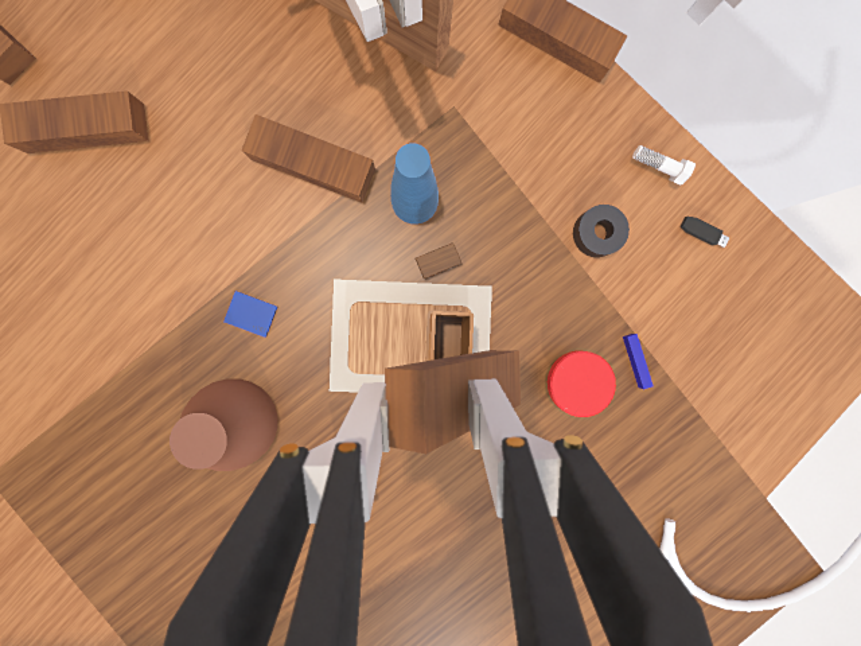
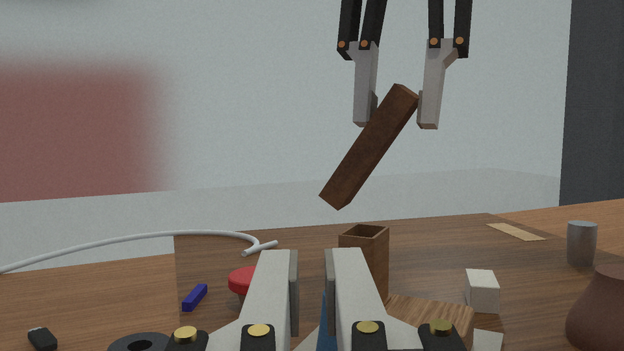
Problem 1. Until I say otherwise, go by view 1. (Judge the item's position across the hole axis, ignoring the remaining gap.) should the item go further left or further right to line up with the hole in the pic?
further left
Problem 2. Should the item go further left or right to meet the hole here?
left
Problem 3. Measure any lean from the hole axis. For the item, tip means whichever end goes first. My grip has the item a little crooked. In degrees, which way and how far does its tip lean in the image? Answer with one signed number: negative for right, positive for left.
-34.4°
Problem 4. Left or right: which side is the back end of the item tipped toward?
Left
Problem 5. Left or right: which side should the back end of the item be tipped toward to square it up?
Right
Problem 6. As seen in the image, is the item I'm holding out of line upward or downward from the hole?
downward
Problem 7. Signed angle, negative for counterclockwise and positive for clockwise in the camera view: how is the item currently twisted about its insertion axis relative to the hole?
-4.1°
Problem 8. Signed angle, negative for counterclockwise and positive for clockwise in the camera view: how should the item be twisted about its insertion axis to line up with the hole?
4.1°
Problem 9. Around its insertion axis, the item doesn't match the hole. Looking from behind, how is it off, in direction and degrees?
Counter-clockwise by 4.1°
